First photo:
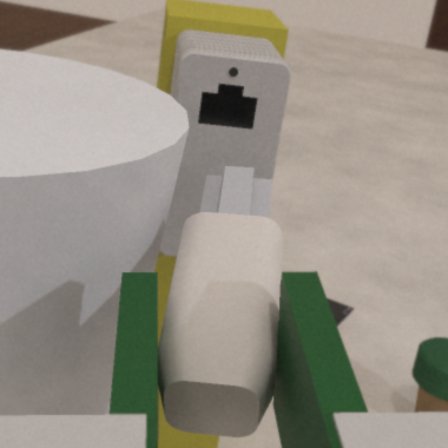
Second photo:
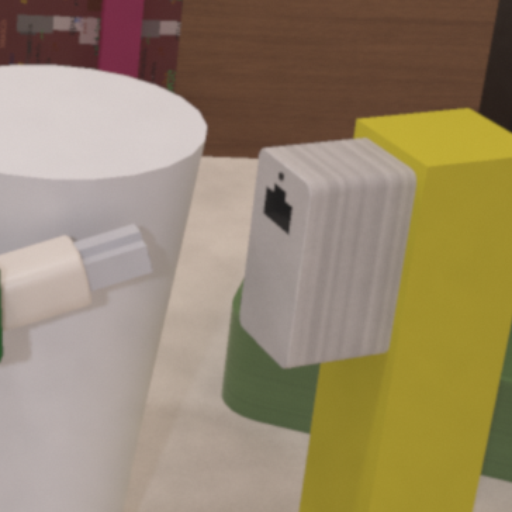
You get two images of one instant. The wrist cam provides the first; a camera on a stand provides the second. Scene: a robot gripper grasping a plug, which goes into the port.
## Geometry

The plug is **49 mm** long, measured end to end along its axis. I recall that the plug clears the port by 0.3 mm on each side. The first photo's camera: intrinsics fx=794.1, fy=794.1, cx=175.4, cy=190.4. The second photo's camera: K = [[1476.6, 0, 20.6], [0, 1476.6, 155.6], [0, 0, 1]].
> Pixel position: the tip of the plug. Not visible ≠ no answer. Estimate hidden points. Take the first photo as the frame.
[238, 191]
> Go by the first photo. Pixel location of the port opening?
[227, 110]
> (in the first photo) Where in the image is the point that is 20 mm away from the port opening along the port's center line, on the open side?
[236, 138]
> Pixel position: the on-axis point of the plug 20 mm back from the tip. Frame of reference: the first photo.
[229, 264]
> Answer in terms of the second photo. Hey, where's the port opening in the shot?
[277, 210]
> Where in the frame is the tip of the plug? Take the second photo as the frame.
[143, 249]
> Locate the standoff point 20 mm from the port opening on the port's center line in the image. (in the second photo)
[199, 219]
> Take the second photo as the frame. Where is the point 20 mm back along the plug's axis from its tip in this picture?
[58, 275]
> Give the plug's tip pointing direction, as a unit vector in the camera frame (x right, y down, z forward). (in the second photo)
[0.95, -0.29, 0.10]
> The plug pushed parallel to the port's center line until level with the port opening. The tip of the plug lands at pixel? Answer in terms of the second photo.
[274, 232]
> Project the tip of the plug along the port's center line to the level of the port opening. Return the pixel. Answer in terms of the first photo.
[224, 136]
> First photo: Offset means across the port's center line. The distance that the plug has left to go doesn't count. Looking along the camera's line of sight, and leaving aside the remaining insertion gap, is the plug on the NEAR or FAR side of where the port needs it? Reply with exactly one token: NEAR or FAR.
FAR
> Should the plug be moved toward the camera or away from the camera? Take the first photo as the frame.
toward the camera
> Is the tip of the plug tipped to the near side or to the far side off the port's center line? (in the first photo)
Near side
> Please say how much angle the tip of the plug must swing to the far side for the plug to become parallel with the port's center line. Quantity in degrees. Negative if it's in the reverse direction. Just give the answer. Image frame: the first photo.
11.6
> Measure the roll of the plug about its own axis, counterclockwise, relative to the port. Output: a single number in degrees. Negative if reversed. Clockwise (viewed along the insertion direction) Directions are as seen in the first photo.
6.7
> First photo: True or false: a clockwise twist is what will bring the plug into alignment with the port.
True
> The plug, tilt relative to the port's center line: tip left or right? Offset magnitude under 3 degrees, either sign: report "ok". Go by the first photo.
Right
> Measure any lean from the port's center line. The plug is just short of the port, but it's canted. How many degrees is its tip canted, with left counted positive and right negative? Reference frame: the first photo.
-12.9°
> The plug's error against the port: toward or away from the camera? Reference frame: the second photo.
Away
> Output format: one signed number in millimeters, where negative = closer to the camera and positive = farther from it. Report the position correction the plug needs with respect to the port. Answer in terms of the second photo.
-2.7
